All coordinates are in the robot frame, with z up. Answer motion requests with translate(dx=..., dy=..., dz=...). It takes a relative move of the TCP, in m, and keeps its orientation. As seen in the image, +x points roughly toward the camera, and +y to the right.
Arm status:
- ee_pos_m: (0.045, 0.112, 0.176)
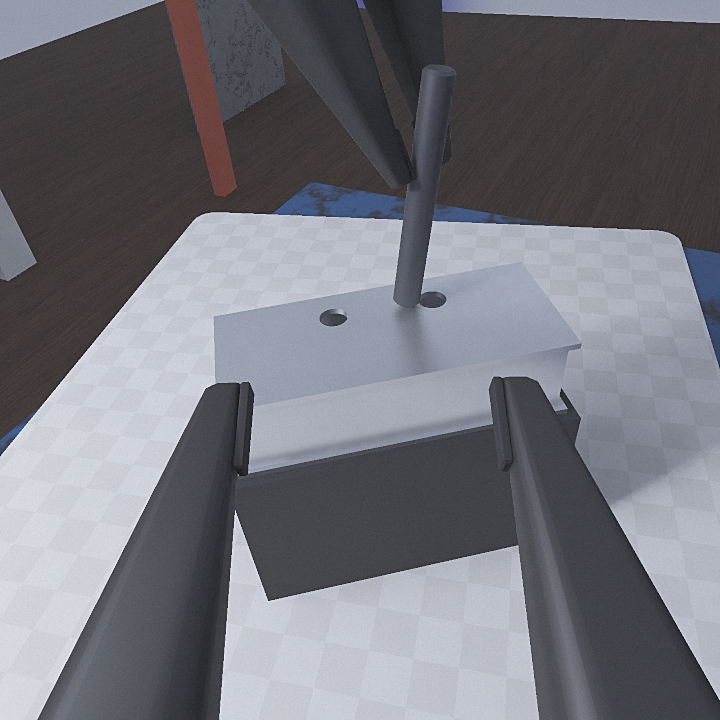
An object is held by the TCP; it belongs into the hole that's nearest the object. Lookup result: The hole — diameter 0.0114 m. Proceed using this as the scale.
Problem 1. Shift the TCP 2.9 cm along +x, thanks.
translate(dx=0.029, dy=0.000, dz=0.000)
